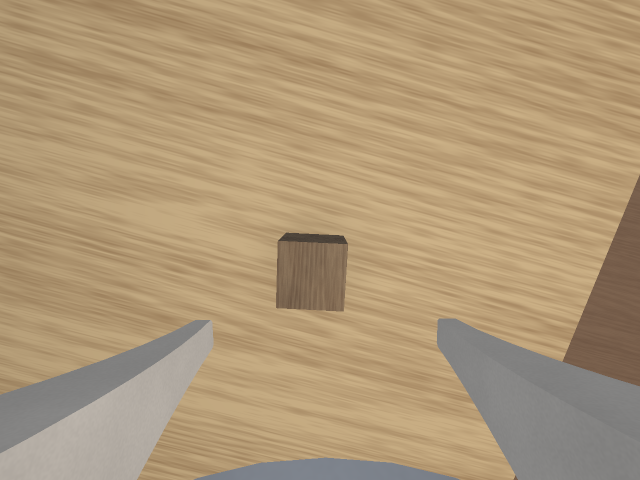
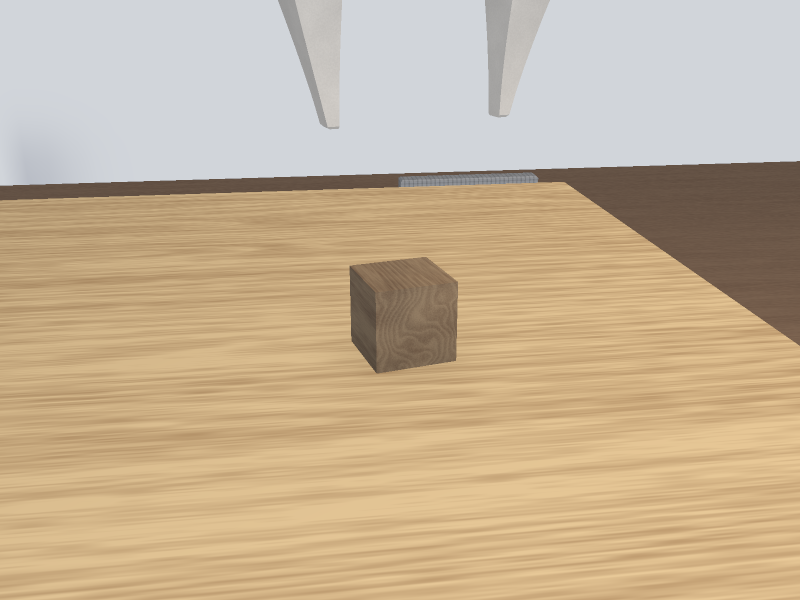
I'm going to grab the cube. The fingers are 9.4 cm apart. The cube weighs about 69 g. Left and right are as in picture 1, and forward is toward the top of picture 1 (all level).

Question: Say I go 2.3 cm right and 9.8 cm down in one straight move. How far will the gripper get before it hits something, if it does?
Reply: About 8.8 cm
